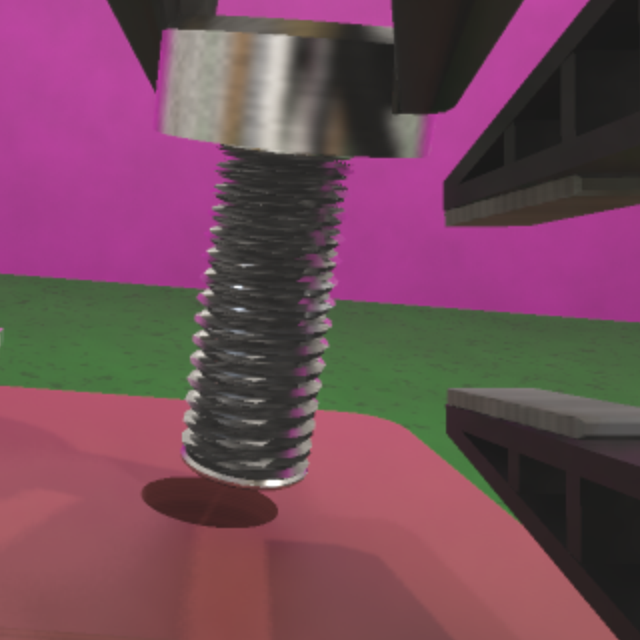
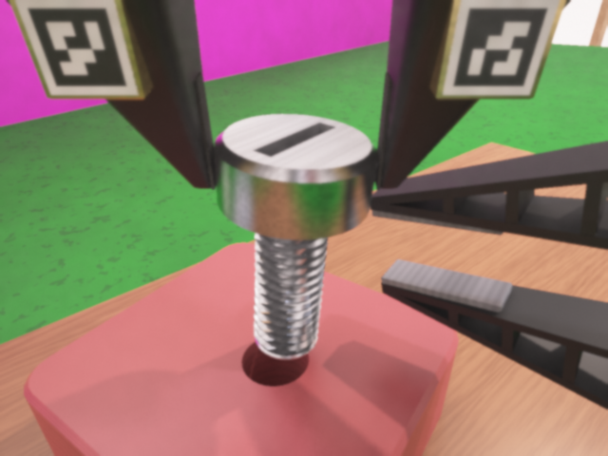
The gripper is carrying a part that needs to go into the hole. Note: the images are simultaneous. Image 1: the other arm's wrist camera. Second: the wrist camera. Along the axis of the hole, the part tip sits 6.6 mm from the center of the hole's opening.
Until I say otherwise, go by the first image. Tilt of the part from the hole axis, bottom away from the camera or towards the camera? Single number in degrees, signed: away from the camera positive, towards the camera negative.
5

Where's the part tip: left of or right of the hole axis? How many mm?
Right, 4.5 mm

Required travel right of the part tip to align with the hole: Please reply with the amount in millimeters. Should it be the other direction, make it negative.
-4.5

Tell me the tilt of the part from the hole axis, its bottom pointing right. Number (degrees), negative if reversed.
-1

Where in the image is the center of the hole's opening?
(208, 500)

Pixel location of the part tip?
(242, 464)

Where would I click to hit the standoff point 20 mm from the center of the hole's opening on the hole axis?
(222, 376)

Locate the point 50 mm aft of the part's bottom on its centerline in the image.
(287, 137)

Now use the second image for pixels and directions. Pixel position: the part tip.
(285, 336)

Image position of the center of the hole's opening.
(275, 359)

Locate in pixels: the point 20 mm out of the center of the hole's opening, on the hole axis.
(272, 310)

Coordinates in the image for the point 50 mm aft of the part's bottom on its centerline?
(294, 195)

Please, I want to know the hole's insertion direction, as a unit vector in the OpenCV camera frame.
[0.00, 0.86, 0.51]

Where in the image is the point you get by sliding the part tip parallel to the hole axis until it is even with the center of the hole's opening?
(286, 351)

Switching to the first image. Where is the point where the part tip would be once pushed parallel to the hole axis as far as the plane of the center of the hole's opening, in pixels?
(237, 505)

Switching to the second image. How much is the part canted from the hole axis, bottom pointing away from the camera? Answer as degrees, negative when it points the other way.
3

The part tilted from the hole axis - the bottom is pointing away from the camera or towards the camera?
Away
